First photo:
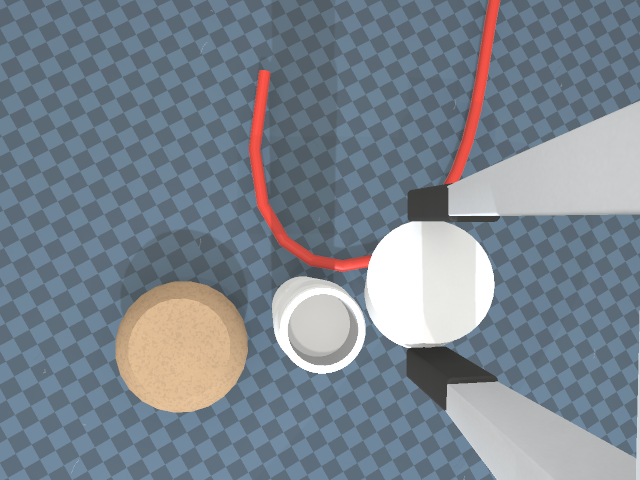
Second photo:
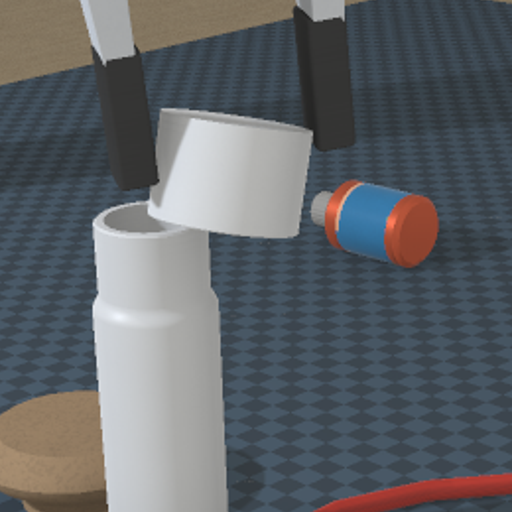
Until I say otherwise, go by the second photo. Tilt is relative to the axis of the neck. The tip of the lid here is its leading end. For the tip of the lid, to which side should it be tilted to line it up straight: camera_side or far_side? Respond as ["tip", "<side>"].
["tip", "far_side"]
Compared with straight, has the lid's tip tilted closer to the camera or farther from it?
Closer to the camera.
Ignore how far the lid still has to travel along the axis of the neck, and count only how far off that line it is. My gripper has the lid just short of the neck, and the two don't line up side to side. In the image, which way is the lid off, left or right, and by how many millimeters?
Right, 16.6 mm
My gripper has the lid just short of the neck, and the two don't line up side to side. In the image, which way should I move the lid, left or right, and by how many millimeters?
Left, 16.6 mm
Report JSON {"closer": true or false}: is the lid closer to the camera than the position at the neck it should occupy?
{"closer": true}
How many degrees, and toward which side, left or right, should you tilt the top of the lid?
10.5 degrees, left
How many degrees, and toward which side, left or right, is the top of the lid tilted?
10.5 degrees, right
